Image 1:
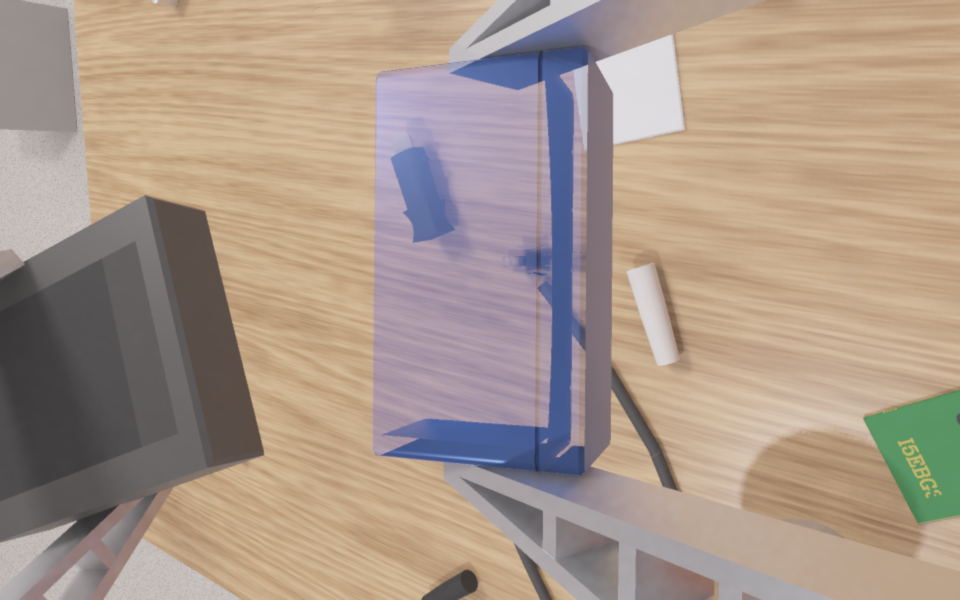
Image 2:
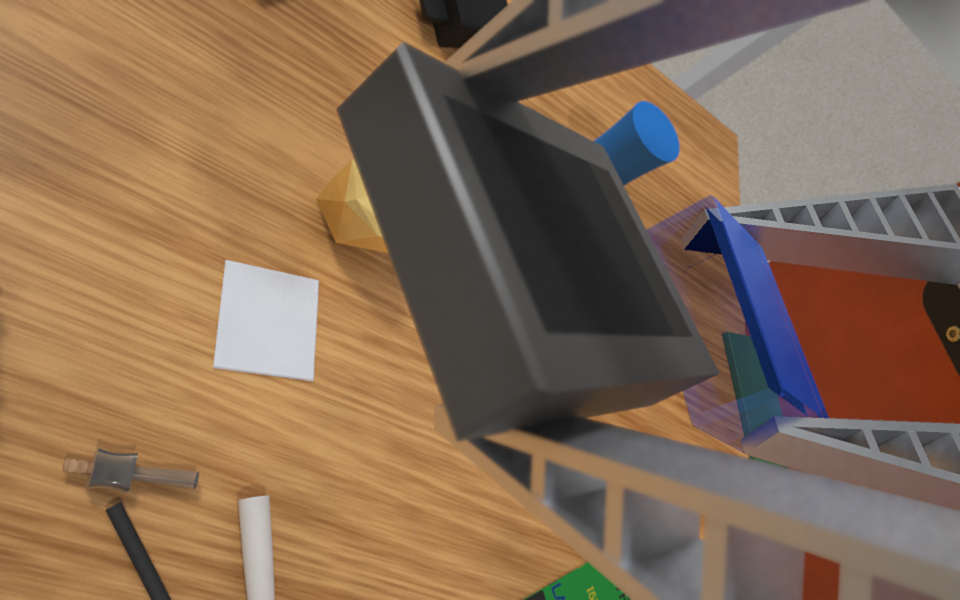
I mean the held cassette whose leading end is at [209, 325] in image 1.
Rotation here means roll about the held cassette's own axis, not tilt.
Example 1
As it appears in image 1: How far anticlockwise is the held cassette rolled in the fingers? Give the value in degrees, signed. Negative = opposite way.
-31
